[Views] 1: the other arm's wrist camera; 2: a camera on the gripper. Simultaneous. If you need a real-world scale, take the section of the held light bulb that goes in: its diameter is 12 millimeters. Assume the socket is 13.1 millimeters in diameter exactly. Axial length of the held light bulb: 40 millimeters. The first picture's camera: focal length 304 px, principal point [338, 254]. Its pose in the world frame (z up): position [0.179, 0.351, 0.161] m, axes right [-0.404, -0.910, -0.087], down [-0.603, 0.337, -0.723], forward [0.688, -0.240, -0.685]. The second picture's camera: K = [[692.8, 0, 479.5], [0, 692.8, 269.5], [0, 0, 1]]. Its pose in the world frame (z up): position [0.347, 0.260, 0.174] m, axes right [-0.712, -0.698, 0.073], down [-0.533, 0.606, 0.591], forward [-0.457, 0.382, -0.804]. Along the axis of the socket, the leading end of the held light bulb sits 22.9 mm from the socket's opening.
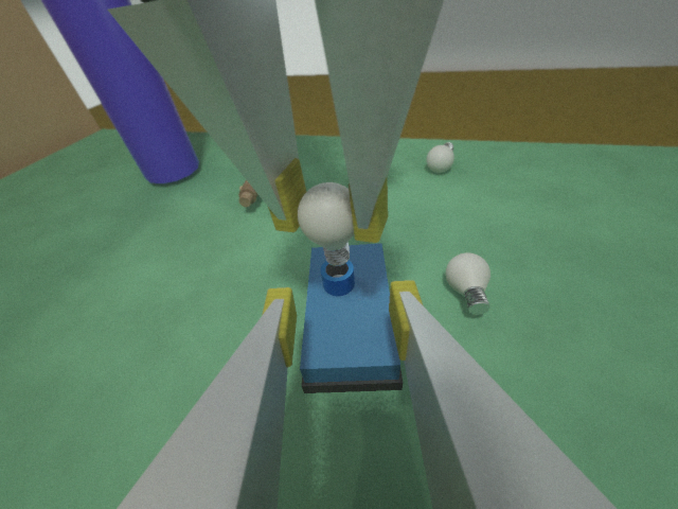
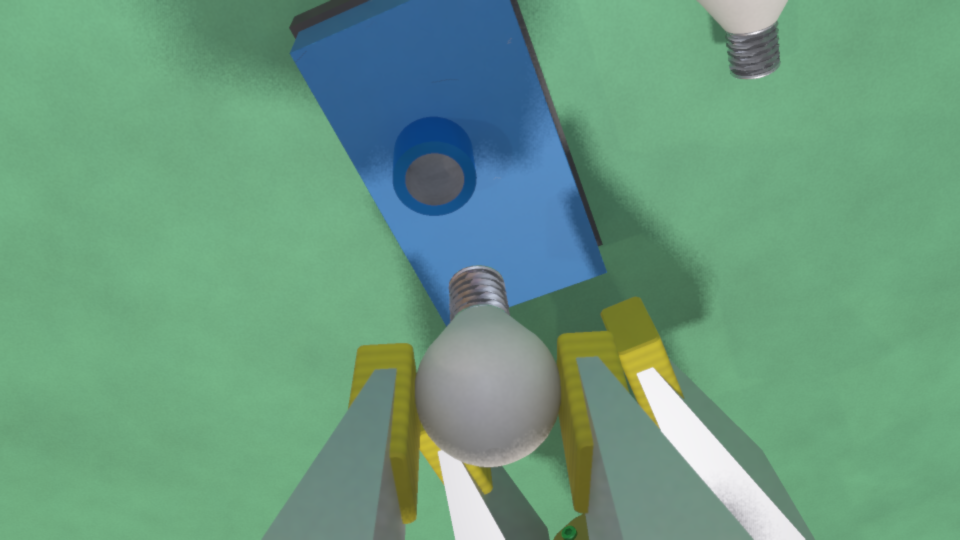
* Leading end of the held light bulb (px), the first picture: [337, 256]
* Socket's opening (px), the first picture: [336, 268]
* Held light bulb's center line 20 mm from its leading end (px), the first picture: [332, 227]
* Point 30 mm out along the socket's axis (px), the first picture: [331, 227]
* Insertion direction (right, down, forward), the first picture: [0.09, 0.72, 0.69]
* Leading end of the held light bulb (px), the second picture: [476, 284]
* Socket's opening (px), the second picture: [434, 180]
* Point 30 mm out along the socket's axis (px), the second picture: [438, 257]
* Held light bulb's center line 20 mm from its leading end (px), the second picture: [484, 359]
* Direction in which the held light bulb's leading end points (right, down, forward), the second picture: [-0.08, -0.68, 0.73]
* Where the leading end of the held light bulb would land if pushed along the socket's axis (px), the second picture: [469, 225]
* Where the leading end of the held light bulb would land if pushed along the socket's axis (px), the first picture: [341, 287]

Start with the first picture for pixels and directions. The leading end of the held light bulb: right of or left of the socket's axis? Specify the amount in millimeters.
1.3 mm right

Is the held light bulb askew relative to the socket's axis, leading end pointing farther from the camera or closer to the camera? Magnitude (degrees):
6 degrees farther

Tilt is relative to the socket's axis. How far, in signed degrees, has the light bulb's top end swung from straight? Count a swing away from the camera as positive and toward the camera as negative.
-6°

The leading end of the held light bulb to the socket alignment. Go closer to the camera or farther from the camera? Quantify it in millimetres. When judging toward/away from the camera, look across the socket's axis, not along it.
14.4 mm farther

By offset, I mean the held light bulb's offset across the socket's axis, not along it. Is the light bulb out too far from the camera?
No

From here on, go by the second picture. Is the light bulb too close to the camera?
No.

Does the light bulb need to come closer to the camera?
Yes.
